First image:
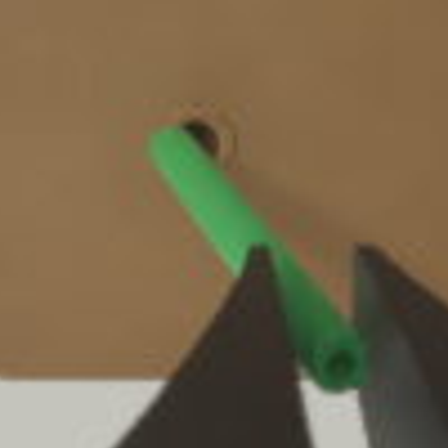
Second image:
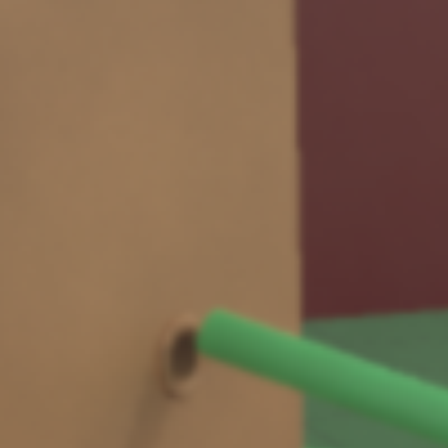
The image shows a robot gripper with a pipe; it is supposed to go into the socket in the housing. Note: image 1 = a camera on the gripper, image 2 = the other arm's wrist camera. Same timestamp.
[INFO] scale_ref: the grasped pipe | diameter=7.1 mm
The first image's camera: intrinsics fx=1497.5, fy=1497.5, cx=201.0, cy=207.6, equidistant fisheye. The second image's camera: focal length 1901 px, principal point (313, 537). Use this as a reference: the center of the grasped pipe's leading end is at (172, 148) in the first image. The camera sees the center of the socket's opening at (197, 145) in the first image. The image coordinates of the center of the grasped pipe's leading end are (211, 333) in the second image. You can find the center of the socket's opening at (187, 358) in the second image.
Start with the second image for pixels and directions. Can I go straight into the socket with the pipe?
Not yet. Tilt the pipe's tail end 12° toward the top of the picture and 4° nearer to the camera, pivoting on its tip. Shift the pipe 4.0 mm toward the bottom of the picture. Then push it straight in.
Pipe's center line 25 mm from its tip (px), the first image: (208, 194)
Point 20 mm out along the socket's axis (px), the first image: (196, 184)
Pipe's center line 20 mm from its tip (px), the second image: (329, 376)
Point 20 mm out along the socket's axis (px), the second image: (304, 371)
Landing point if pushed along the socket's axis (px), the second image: (189, 330)
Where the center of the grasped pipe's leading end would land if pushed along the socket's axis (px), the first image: (172, 141)
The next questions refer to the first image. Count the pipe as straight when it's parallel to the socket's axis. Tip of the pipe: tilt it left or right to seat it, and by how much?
Right by 13°
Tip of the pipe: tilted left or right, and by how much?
Left by 13°
